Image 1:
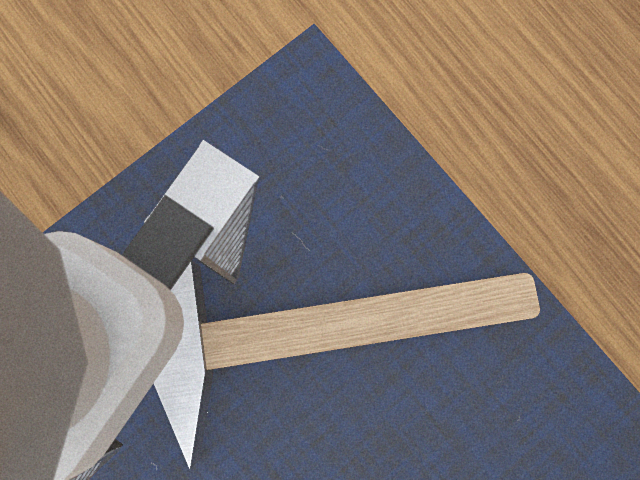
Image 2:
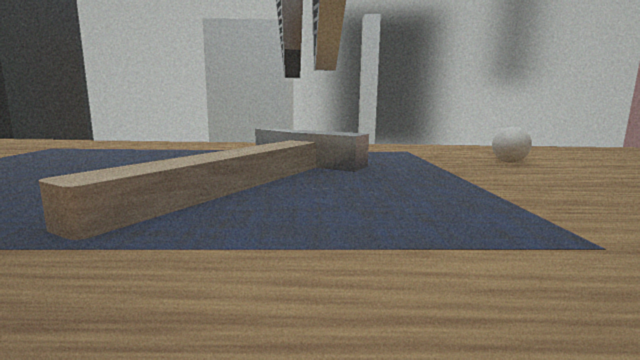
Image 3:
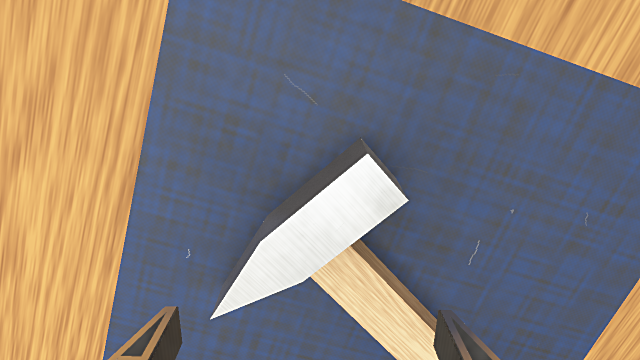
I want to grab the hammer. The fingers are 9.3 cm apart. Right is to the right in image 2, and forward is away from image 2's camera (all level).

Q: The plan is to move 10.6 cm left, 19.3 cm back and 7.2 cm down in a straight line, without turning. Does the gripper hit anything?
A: No.
